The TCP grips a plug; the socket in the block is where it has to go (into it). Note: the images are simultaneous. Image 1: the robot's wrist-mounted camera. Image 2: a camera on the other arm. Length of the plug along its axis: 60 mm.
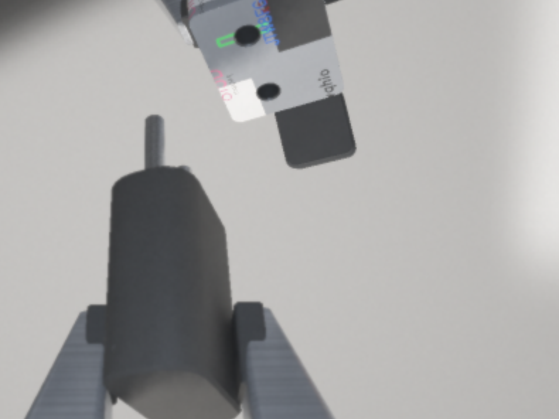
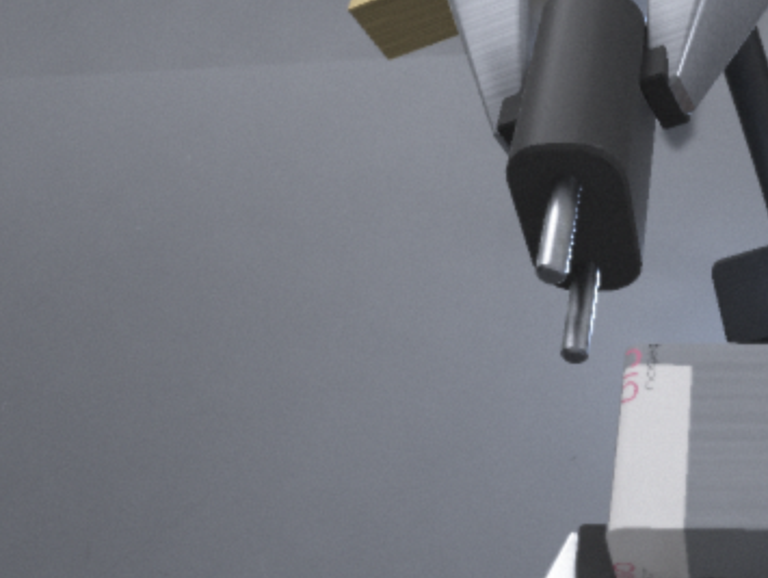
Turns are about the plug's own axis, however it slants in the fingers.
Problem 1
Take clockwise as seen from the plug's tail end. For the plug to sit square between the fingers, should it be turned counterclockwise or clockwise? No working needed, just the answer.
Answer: Clockwise
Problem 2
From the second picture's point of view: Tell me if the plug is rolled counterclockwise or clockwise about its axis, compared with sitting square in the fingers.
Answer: Clockwise
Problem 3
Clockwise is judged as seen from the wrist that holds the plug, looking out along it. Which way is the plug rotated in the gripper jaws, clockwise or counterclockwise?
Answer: Counterclockwise
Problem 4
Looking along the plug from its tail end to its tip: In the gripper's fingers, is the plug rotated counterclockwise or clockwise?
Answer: Counterclockwise
